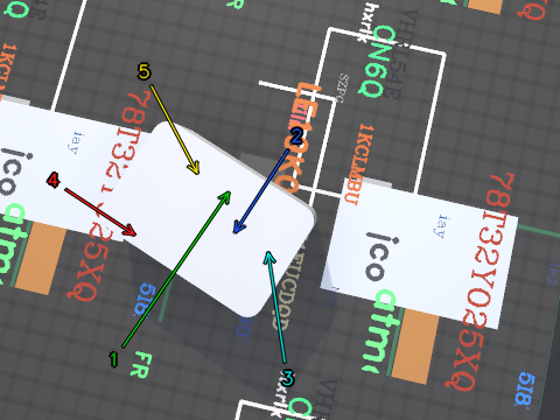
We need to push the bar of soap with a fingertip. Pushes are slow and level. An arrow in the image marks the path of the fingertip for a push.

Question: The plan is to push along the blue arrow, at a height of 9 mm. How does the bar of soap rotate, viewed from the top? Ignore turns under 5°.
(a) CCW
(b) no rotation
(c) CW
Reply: c
